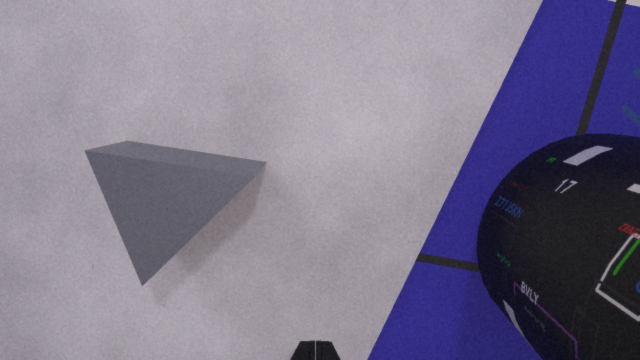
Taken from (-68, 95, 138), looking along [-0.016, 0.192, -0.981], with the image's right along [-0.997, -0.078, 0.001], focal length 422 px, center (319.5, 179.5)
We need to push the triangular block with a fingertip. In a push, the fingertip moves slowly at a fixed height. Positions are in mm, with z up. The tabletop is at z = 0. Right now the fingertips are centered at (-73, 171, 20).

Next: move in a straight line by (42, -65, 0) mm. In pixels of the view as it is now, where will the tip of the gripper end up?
(183, 125)

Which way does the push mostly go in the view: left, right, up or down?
up

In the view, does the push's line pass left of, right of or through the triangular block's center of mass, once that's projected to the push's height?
Right of it

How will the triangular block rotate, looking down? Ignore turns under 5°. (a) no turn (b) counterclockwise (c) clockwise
b

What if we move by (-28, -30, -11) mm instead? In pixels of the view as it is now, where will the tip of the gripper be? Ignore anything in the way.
(408, 247)

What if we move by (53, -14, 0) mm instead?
(142, 291)
